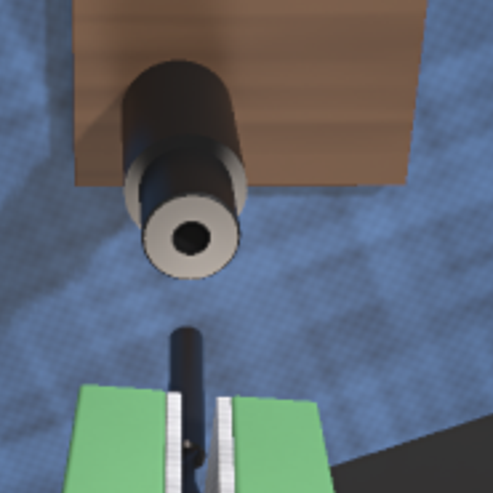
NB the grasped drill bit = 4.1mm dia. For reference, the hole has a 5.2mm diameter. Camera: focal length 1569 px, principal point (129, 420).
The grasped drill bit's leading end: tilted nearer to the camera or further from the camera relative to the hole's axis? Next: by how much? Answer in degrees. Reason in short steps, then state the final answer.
If it were straight, the grasped drill bit would be seen about 32° from end-on
It's seen about 33° from end-on
Its back end leans 33 - 32 = 1° further from the camera, so its leading end points nearer to the camera
Answer: 1° nearer

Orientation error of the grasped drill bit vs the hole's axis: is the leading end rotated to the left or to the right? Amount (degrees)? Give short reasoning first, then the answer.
Leading end at (186, 338)
20 mm back along its center line: (186, 440)
If it were straight, that would be at (195, 436)
The difference has a component of 9.6 px to the left
At about 9.26 px/mm, that's 9.6 / 9.26 = 1.0 mm
Its back end leans asin(1.0 / 20) = 3° that way, so its leading end points to the right
Answer: 3° right

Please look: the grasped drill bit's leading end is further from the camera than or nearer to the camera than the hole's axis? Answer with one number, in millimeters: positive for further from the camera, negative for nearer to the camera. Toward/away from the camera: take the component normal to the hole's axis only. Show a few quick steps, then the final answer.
Leading end at (186, 338), hole at (191, 238)
Gap along the axis ≈ 25.7 mm
Pushed straight in, it lands at (175, 235)
Its miss has a component of 4.4 px nearer to the camera
Scale that way ≈ 6.72 px/mm
Offset = 4.4 / 6.72 = 0.7 mm
Answer: -0.7

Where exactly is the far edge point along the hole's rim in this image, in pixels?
(193, 255)

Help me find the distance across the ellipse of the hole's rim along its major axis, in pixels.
39

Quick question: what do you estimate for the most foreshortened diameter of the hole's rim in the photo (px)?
34

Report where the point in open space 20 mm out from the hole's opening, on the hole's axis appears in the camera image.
(200, 316)
